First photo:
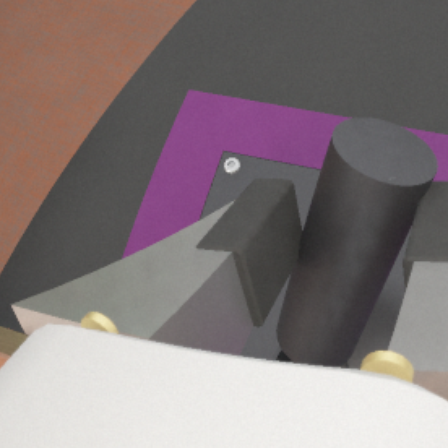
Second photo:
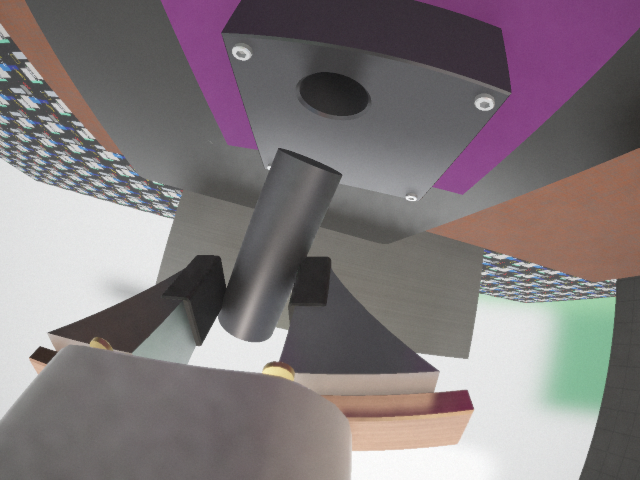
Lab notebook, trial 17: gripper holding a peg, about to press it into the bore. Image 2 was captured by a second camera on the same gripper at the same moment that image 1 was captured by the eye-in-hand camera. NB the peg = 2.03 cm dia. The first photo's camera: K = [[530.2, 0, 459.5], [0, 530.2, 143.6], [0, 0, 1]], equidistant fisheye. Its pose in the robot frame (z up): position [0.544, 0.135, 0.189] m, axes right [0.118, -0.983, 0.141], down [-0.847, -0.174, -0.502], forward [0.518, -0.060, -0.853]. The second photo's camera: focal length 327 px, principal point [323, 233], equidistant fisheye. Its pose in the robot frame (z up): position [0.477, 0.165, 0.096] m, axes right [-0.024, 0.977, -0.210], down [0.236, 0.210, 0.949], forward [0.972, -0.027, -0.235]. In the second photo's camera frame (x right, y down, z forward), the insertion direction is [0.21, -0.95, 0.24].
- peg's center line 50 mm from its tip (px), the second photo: [253, 302]
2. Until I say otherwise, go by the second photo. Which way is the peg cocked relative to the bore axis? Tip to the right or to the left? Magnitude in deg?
right, 9°
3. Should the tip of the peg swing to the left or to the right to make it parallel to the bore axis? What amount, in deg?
left, 9°
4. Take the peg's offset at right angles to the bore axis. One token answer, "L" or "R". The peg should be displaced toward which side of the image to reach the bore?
R
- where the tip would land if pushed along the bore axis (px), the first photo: [323, 346]
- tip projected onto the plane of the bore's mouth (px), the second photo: [323, 111]
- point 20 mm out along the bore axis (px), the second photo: [318, 156]
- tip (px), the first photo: [315, 336]
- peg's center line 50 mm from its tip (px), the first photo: [371, 187]
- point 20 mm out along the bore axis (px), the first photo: [298, 363]
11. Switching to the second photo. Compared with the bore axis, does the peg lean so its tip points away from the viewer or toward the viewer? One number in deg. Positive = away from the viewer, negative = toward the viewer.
-30
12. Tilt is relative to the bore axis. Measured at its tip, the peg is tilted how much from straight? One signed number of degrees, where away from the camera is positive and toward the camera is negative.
-30°
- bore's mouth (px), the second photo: [332, 98]
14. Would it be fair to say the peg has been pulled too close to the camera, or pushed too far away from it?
pushed
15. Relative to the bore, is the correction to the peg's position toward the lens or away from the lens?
Toward the lens
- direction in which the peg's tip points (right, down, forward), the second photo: [0.39, -0.88, -0.27]
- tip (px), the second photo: [310, 161]
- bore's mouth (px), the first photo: [309, 371]
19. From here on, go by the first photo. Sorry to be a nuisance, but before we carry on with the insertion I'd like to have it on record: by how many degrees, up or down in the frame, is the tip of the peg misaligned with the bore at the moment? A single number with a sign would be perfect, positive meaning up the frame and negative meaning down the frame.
-27°
